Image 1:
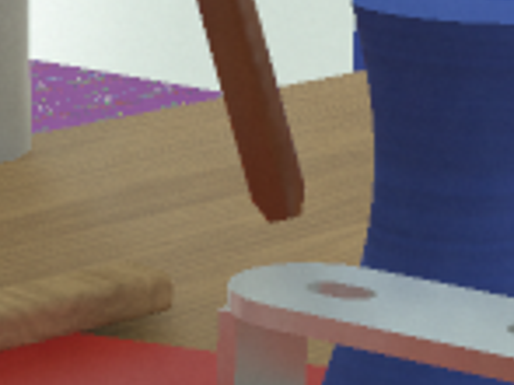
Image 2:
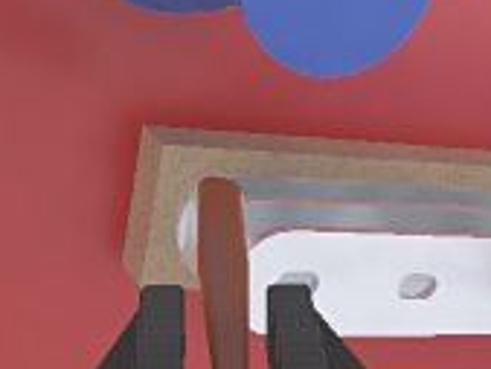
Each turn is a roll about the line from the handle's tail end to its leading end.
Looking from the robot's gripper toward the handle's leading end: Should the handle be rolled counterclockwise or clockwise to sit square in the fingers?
counterclockwise
